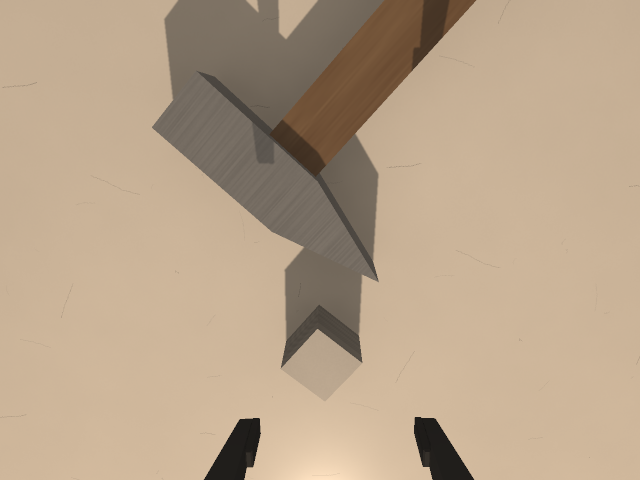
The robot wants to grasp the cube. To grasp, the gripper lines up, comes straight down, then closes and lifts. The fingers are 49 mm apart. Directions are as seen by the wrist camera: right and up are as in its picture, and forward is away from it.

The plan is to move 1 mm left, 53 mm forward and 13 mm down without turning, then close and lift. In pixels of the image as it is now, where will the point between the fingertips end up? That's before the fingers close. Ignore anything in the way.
(330, 404)

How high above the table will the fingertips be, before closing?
32 mm

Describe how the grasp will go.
The fingers miss it, and close on air.
